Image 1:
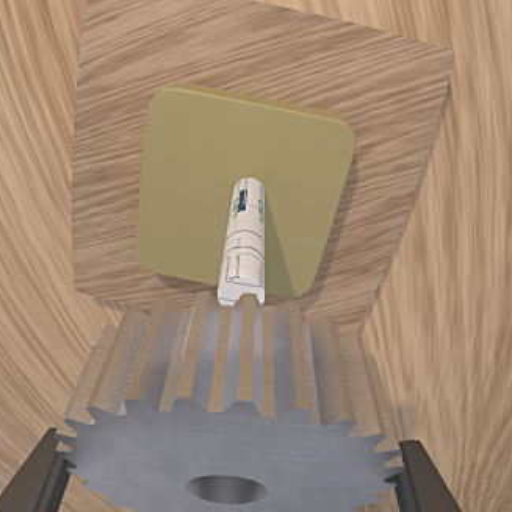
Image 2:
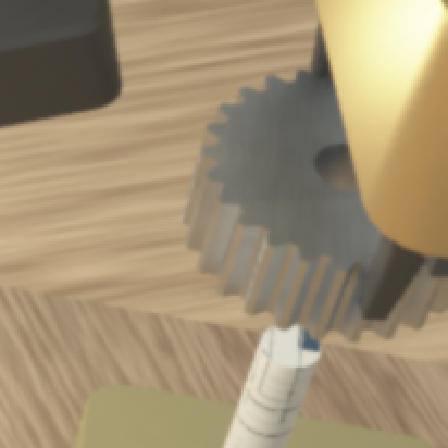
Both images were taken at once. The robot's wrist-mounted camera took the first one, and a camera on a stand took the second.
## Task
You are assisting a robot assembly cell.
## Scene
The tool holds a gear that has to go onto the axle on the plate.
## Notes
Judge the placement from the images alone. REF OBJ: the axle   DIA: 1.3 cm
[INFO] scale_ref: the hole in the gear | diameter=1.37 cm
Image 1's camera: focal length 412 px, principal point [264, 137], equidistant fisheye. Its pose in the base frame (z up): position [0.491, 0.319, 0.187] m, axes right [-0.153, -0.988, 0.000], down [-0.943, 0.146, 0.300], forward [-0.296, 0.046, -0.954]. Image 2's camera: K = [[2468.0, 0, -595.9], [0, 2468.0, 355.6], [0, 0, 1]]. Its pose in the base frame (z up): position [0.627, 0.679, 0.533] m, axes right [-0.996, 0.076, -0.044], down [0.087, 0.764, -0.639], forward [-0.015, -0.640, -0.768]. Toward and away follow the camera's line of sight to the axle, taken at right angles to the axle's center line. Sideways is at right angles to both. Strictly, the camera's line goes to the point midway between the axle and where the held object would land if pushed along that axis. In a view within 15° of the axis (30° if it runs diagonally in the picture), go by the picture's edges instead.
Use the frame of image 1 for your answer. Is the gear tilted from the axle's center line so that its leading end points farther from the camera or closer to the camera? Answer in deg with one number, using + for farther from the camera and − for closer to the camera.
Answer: 0
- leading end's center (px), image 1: [233, 398]
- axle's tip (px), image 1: [241, 296]
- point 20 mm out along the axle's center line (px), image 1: [237, 348]
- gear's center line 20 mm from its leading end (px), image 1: [226, 483]
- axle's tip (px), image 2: [291, 345]
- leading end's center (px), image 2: [323, 237]
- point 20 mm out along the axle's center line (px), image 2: [312, 287]
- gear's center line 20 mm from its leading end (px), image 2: [346, 172]
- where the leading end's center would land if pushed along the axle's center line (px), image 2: [284, 345]
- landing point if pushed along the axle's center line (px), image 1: [241, 292]
